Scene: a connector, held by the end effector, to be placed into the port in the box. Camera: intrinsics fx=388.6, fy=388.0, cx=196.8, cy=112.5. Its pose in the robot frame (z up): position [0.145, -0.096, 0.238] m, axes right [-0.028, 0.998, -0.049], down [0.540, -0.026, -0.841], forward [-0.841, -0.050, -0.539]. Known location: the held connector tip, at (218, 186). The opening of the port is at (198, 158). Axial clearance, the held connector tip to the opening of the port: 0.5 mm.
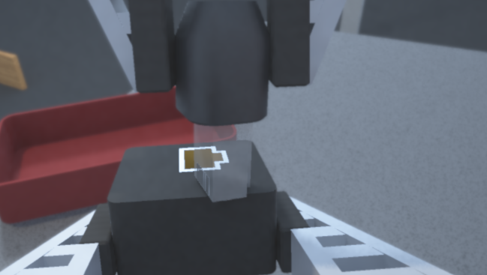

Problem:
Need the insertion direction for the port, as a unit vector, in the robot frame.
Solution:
[0.29, 0.02, -0.96]
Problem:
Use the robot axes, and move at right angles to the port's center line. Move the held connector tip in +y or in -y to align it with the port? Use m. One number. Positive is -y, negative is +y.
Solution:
0.0046
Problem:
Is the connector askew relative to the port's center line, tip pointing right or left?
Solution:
left
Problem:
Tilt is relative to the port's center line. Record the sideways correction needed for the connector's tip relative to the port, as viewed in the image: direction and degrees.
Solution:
Right, 3°
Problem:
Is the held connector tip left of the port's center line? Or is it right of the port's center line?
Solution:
right
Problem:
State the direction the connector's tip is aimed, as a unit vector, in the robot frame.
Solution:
[0.29, -0.04, -0.96]
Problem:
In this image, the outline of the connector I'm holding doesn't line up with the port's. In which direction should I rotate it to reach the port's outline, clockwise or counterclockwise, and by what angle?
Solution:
Clockwise, 14°.
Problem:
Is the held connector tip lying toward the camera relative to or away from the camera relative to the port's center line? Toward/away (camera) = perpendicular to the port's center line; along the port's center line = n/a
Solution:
toward
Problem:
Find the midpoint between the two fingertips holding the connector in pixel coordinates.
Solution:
(221, 85)
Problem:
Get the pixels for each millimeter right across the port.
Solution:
4.3
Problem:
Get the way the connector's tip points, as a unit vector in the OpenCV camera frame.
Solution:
[0.00, 0.96, 0.27]
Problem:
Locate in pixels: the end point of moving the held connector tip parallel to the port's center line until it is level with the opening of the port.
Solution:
(218, 188)
